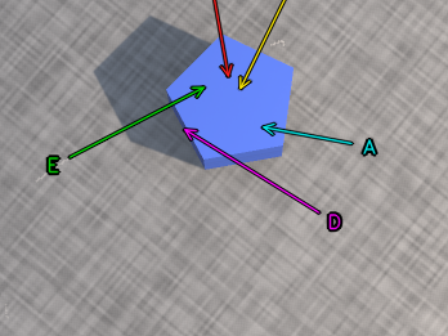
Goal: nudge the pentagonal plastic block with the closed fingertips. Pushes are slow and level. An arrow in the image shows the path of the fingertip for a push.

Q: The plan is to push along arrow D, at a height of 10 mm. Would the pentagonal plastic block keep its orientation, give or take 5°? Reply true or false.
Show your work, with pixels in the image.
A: The push goes from (318, 212) to (185, 129).
In the image, it goes mostly left.
The center of mass is at (233, 105).
The push's line passes below the center of mass.
Pushing left, below the center of mass, turns it clockwise.
Answer: false
